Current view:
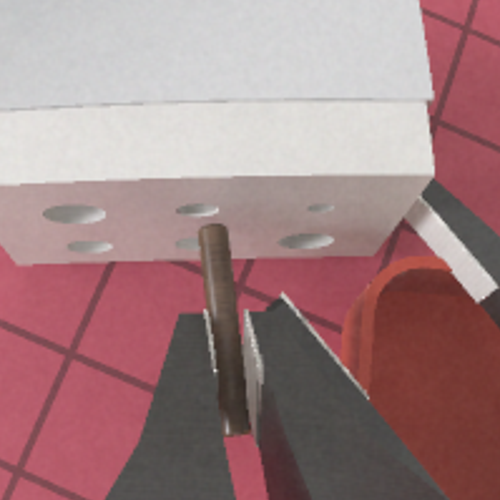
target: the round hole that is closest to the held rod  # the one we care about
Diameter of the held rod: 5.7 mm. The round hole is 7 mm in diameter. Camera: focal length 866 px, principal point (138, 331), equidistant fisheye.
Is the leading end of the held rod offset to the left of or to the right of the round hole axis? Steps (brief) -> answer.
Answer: Leading end at (212, 227), round hole at (197, 210)
Gap along the axis ≈ 2.4 mm
Pushed straight in, it lands at (211, 214)
Its miss has a component of 14.1 px to the right
Scale that way ≈ 5.39 px/mm
Offset = 14.1 / 5.39 = 2.6 mm
=> right
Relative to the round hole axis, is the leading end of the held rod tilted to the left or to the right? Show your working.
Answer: Leading end at (212, 227)
30 mm back along its center line: (230, 387)
If it were straight, that would be at (217, 387)
The difference has a component of 13.9 px to the right
At about 5.55 px/mm, that's 13.9 / 5.55 = 2.5 mm
Its rear end leans asin(2.5 / 30) = 5° that way, so its leading end points to the left
=> left
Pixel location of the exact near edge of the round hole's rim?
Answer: (197, 204)
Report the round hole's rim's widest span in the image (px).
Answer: 38 px
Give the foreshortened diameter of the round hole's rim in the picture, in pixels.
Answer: 11 px
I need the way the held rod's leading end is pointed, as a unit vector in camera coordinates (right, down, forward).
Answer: [-0.10, -0.98, 0.15]
